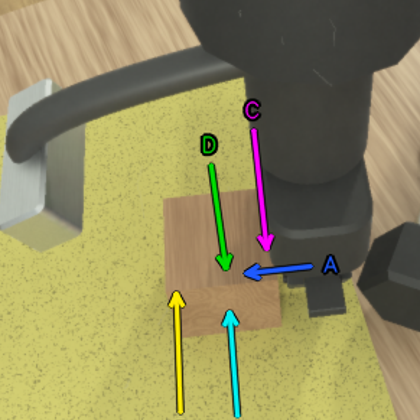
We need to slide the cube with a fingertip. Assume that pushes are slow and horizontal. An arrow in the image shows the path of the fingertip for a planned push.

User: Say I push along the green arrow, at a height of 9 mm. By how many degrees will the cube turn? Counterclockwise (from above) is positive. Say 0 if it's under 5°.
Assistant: 0
